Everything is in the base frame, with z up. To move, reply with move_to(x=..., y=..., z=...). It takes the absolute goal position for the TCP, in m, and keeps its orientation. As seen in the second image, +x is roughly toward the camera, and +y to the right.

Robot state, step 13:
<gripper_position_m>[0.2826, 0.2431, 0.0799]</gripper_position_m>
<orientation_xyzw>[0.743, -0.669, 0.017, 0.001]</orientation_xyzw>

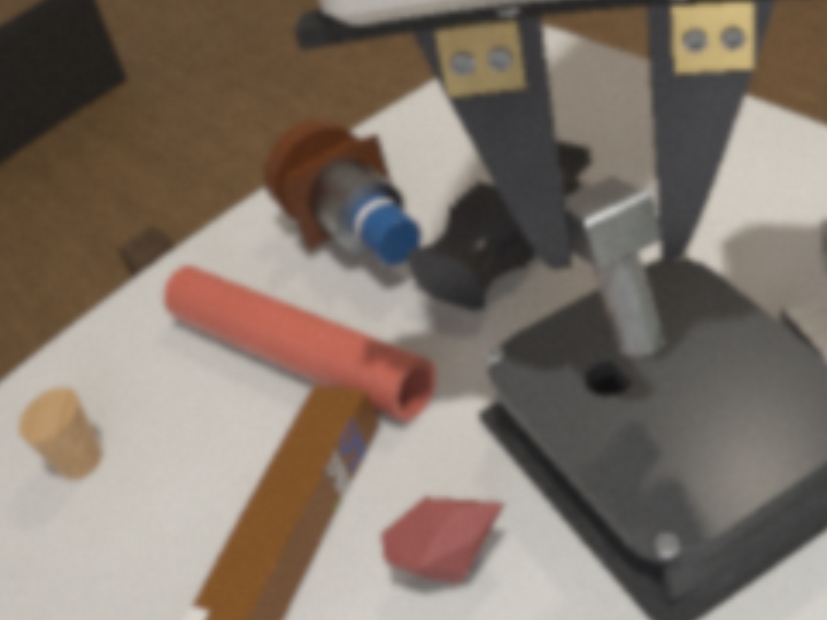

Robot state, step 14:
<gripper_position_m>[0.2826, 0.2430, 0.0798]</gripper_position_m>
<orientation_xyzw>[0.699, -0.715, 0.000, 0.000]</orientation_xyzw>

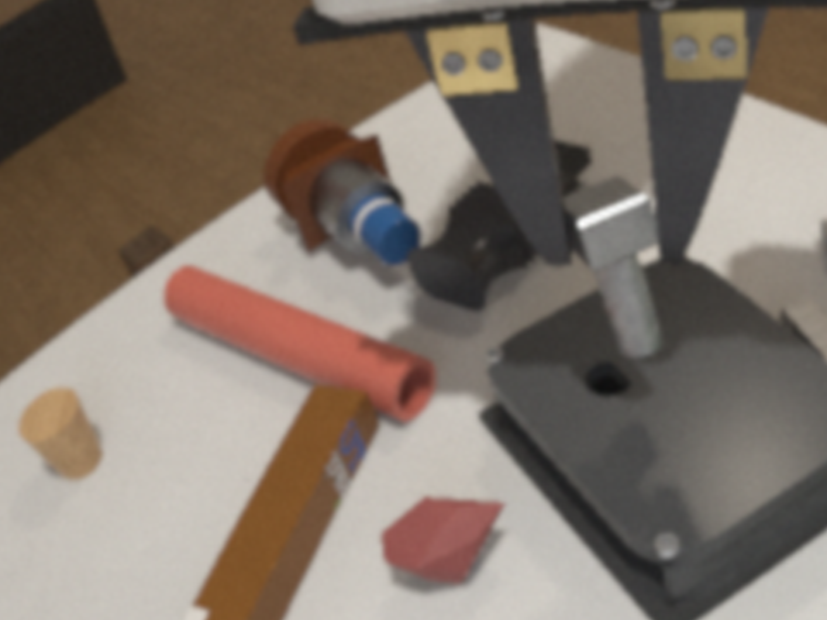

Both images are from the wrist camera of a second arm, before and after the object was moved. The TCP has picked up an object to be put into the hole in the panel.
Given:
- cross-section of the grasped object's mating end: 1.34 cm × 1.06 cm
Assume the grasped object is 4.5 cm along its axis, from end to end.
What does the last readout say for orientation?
[0.699, -0.715, 0.000, 0.000]
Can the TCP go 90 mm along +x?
move_to(x=0.3726, y=0.2430, z=0.0798)
